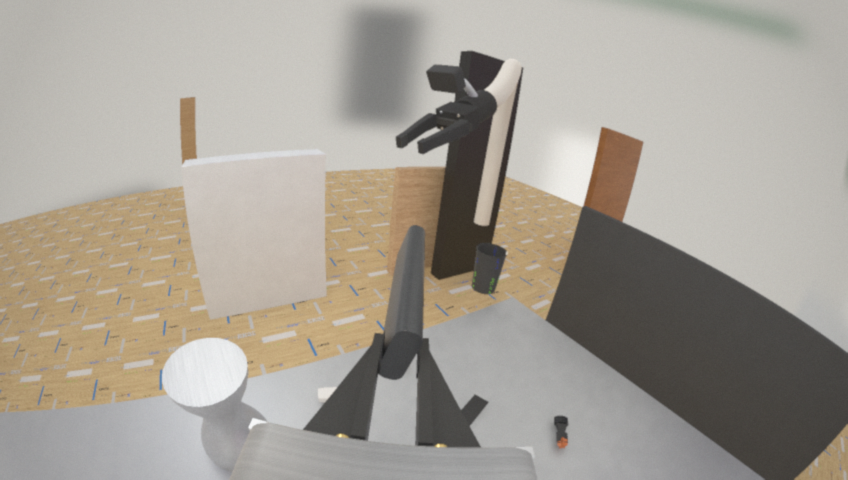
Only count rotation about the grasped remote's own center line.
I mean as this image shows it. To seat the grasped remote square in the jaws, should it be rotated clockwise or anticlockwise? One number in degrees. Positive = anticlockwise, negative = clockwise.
17
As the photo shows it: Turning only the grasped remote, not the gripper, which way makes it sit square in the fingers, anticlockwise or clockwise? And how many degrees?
17° anticlockwise
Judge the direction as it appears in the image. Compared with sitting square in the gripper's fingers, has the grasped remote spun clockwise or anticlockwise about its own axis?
Clockwise
